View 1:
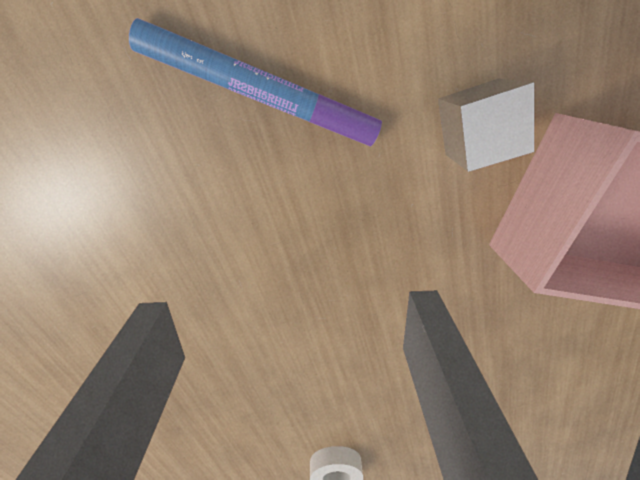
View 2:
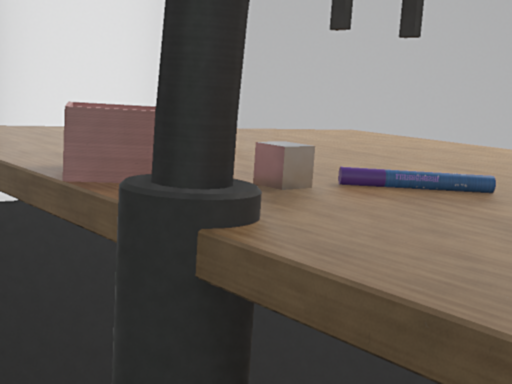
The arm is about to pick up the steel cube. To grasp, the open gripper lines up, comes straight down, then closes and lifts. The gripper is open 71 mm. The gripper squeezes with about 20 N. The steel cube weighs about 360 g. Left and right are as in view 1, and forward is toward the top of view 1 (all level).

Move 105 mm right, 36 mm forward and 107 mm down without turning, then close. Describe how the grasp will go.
It's held firmly, and lifts cleanly.

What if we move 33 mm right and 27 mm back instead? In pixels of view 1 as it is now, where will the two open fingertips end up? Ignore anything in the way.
(287, 385) and (488, 377)

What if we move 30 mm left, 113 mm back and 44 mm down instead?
(192, 419) and (312, 413)

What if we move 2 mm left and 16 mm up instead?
(147, 372) and (410, 361)

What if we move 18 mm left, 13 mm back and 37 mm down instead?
(171, 290) and (338, 283)
